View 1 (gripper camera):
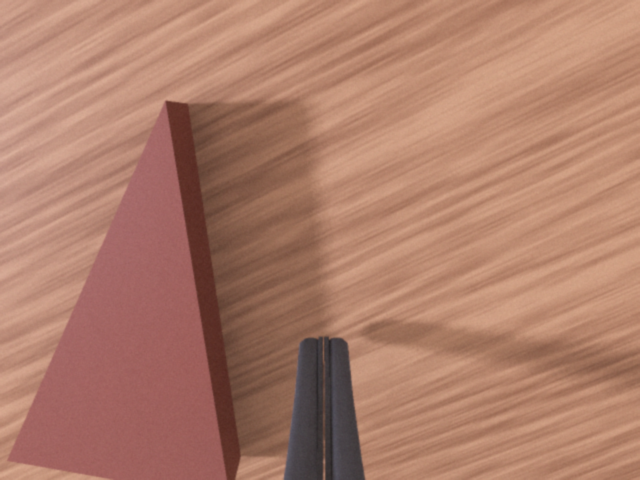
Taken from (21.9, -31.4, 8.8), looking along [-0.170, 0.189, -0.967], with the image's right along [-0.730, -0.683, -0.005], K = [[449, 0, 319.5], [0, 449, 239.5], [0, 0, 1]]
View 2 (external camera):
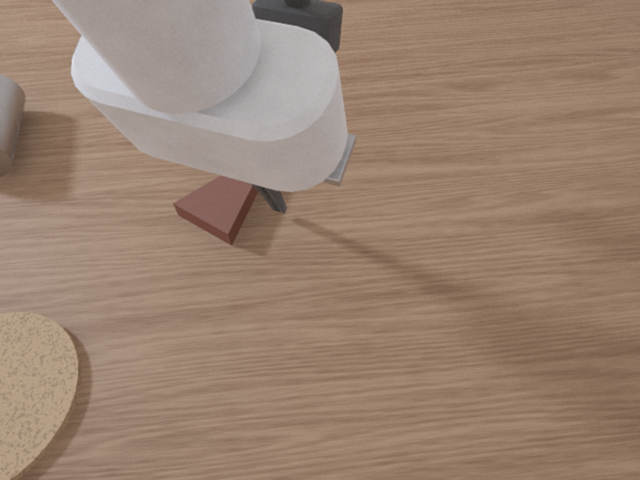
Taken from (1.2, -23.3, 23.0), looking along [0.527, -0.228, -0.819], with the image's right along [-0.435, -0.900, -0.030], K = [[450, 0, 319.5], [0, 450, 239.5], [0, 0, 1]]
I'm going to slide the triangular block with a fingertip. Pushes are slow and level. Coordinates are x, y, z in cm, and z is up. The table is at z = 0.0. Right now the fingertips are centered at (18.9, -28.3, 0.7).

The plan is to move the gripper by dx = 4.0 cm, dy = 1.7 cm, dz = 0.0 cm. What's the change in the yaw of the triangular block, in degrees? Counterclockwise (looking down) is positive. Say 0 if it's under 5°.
38

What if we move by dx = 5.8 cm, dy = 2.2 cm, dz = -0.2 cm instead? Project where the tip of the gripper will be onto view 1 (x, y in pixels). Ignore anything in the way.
(23, 230)
